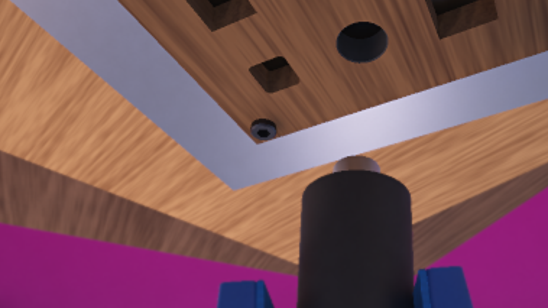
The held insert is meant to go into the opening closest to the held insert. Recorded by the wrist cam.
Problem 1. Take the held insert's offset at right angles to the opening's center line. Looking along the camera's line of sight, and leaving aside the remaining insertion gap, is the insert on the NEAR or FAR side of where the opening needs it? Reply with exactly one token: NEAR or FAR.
FAR
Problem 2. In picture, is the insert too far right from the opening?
No
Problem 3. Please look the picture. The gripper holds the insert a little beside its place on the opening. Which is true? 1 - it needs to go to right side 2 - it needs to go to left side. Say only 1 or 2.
1
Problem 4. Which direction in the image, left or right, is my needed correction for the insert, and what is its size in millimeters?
Right, 2.3 mm
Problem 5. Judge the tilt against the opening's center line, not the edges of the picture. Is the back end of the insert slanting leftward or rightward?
It slants leftward.
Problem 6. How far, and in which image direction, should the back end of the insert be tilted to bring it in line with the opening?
2.3° to the right
